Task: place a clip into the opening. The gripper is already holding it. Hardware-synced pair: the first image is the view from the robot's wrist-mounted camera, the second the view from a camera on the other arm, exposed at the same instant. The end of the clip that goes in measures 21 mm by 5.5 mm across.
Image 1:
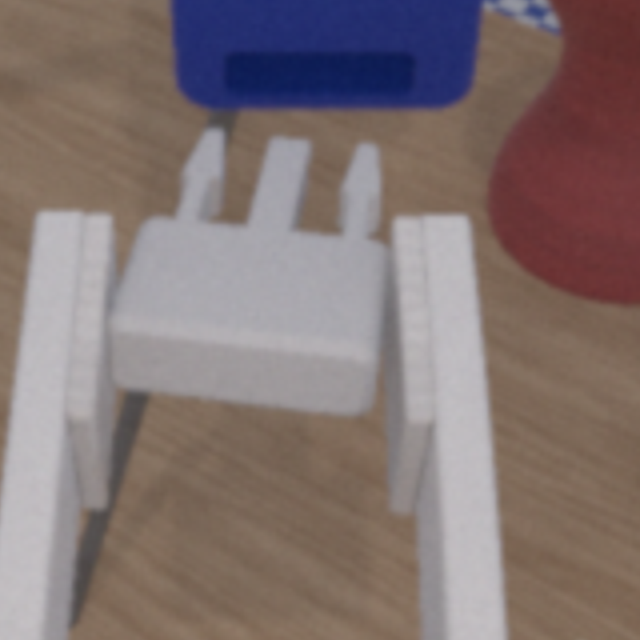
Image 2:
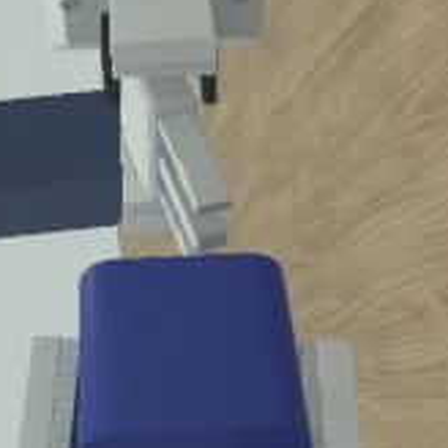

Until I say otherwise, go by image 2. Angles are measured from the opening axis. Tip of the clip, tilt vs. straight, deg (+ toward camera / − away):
-10°
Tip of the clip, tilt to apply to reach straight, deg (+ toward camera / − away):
10°
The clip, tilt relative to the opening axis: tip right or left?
right
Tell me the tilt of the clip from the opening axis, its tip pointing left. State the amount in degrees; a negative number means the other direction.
-13
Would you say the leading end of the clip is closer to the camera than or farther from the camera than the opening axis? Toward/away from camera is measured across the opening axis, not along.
closer
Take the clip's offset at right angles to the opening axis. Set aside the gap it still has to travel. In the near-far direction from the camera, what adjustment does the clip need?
Move it farther from the camera.
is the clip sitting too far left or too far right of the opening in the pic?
too far left
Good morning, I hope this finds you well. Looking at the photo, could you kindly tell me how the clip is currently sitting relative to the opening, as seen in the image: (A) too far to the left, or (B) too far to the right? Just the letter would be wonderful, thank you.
A
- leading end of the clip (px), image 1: (290, 158)
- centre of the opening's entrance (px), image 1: (319, 74)
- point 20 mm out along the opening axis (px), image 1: (324, 199)
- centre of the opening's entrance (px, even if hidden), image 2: (229, 329)
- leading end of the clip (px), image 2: (212, 242)
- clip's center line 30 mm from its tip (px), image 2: (155, 114)
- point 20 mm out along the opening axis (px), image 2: (217, 238)
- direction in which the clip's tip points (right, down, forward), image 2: [0.26, 0.82, -0.51]
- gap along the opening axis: 15 mm
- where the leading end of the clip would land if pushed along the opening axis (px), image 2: (221, 313)
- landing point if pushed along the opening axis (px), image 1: (288, 66)
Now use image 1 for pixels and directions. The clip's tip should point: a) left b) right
a
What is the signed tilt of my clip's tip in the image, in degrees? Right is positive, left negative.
8°
